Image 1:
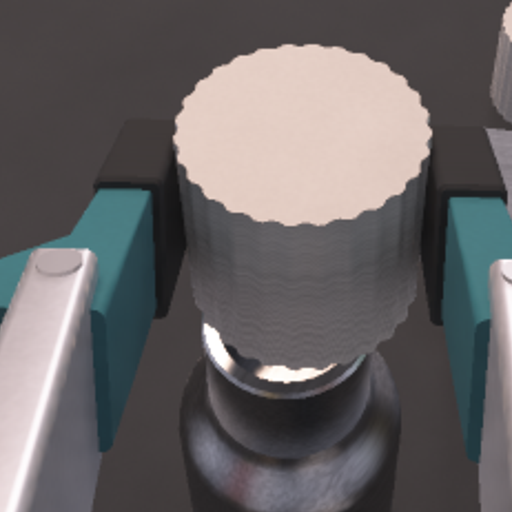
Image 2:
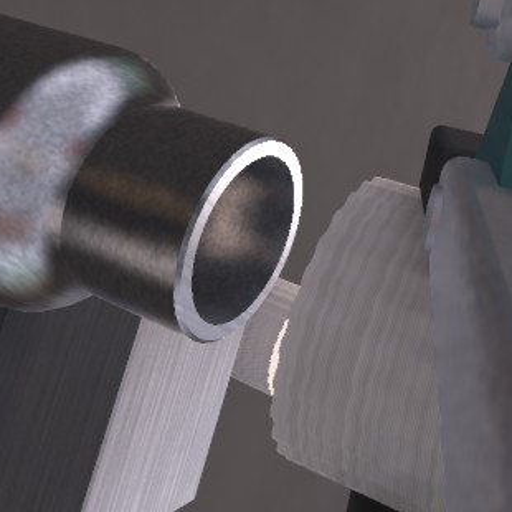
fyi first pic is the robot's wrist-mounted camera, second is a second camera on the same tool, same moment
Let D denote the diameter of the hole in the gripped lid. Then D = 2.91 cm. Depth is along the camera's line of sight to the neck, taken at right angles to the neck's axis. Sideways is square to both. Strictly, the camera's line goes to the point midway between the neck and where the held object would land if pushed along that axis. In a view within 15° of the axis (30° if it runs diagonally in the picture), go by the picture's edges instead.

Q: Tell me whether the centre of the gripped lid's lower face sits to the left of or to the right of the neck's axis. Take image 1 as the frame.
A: right

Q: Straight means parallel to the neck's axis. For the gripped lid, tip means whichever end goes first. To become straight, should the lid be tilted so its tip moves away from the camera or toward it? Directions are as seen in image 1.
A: It should be tilted so its tip moves away from the camera.

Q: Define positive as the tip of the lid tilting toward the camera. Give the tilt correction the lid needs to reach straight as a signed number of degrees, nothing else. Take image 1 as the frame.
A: -2.4
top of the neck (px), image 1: [287, 315]
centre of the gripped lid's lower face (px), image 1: [304, 270]
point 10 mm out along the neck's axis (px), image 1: [287, 279]
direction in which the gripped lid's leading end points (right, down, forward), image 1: [0.00, 0.79, 0.62]
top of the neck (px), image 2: [248, 238]
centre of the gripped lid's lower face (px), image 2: [344, 310]
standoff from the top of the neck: 17.3 mm
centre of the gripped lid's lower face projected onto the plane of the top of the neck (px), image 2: [228, 264]
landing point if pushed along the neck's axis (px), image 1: [305, 335]
